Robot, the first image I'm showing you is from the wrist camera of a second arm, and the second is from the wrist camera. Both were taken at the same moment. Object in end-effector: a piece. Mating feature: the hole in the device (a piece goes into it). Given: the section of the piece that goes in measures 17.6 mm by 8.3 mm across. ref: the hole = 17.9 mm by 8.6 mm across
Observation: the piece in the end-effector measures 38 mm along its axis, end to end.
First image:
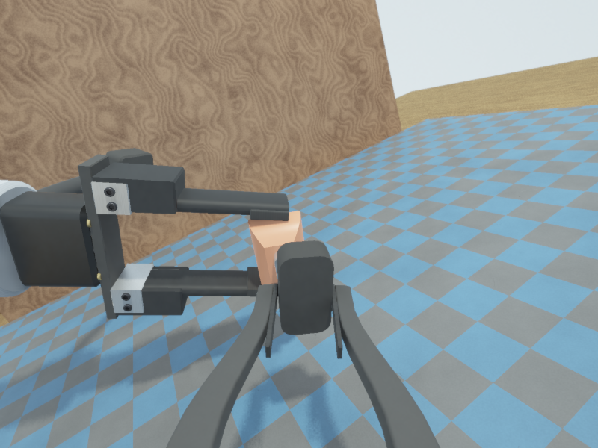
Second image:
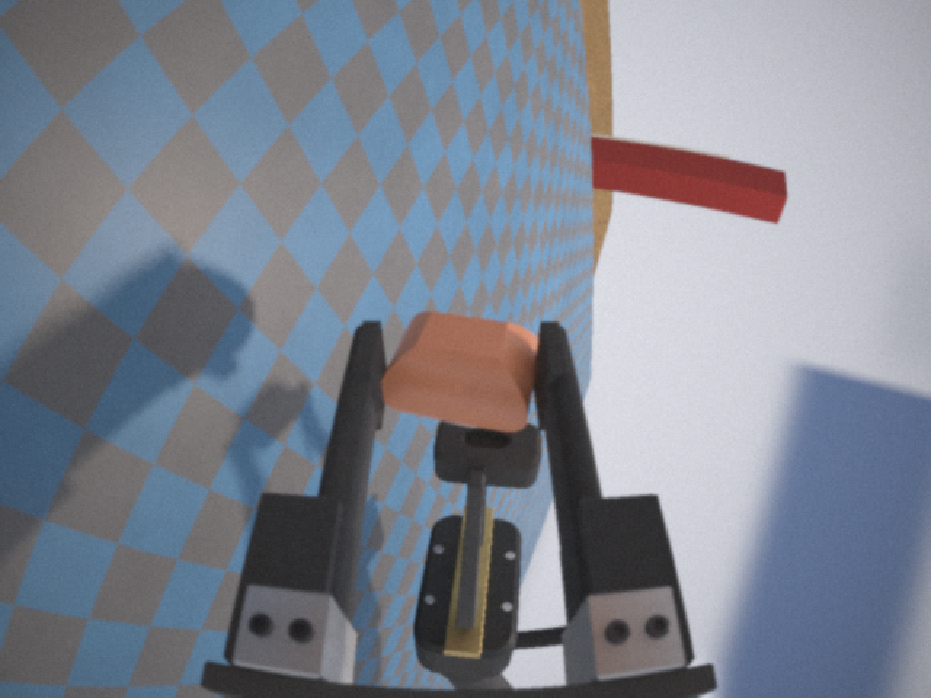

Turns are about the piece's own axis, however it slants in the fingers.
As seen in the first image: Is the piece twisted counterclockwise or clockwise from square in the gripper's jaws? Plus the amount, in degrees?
Counterclockwise, 13°
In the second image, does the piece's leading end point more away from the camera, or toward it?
Away
